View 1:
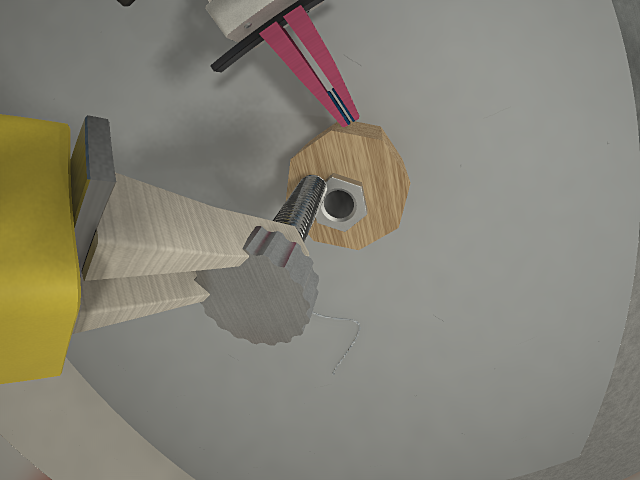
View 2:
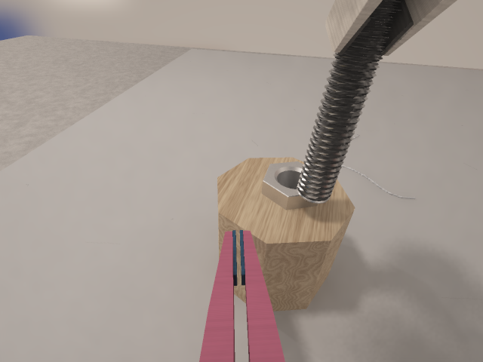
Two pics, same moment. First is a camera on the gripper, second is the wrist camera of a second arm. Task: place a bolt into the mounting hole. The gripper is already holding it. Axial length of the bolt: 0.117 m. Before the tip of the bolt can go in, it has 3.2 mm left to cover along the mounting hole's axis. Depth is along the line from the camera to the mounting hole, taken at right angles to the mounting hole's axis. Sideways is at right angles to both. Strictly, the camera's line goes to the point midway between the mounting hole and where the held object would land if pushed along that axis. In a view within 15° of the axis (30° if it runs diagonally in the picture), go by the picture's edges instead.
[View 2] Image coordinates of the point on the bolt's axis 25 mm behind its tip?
[324, 156]
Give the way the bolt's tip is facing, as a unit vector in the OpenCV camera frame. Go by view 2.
[-0.10, 0.81, 0.58]
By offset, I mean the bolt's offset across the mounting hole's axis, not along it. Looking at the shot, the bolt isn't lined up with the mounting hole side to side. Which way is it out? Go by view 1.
Left
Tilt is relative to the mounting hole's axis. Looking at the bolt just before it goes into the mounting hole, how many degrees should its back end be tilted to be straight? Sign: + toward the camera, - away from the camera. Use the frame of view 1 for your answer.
+4°
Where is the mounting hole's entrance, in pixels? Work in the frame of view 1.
[338, 205]
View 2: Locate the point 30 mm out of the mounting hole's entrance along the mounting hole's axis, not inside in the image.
[301, 135]
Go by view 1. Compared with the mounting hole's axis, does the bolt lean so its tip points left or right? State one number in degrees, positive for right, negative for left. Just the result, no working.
+1
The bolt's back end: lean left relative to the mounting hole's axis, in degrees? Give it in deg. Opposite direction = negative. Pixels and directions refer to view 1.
+1
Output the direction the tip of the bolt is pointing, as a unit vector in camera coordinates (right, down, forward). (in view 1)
[0.19, -0.50, 0.84]
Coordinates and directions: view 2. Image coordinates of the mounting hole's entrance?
[293, 177]
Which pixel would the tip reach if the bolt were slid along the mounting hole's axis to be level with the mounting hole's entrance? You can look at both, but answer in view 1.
[314, 186]
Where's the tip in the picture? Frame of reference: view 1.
[313, 187]
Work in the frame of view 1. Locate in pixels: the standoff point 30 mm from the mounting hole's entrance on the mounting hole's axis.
[333, 223]
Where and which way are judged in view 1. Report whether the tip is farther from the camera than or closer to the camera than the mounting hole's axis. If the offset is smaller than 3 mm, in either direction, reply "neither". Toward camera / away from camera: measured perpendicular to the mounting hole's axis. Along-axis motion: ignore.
Closer
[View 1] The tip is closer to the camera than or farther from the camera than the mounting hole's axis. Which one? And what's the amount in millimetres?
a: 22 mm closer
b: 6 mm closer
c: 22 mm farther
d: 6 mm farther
b
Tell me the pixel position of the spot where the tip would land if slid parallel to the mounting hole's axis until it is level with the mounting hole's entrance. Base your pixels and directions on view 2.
[311, 197]
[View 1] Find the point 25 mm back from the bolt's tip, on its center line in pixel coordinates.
[304, 202]
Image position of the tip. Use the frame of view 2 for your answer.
[312, 193]
